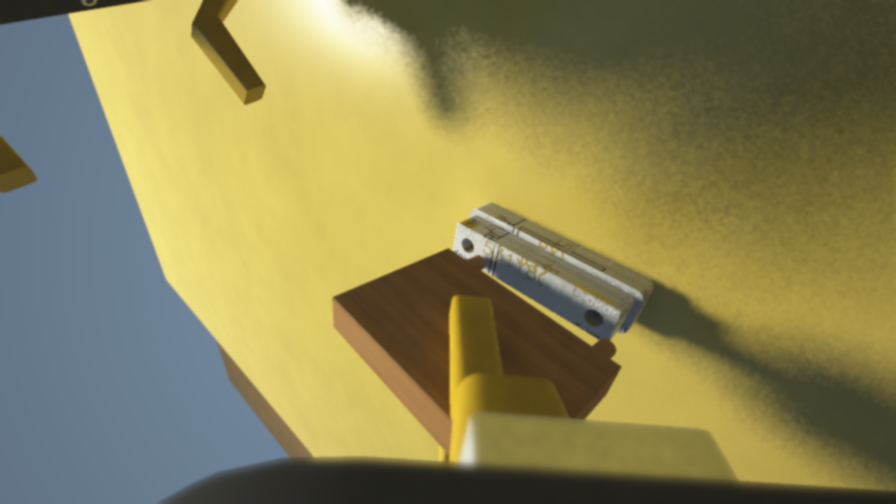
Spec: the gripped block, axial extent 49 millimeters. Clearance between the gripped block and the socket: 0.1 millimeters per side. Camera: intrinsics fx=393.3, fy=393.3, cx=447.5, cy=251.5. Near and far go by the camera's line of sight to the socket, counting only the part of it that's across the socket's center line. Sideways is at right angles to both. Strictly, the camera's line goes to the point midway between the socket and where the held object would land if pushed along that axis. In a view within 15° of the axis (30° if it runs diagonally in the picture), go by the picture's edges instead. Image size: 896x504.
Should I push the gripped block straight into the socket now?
No. Tilt the gripped block's back end 4° toward the bottom of the picture and 2° to the near side, pivoting on its leading end. Move the gripped block 7.0 mm toward the top of the picture and 1.4 mm to the far side. Then guide it straight in.
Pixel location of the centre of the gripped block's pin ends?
(537, 299)
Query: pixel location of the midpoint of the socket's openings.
(524, 278)
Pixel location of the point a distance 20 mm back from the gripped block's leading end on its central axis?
(492, 329)
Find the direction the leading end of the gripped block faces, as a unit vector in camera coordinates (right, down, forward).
[0.72, -0.31, 0.62]
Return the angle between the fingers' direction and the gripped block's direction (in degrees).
47
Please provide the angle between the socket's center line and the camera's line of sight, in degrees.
41
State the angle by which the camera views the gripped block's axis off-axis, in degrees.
44
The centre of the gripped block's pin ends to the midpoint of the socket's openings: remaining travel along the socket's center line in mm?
3.0 mm
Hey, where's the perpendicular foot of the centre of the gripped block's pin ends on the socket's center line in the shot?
(519, 282)
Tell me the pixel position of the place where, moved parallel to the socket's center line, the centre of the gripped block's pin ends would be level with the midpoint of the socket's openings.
(542, 294)
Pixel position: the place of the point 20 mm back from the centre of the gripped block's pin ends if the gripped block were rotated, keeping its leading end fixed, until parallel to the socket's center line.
(497, 332)
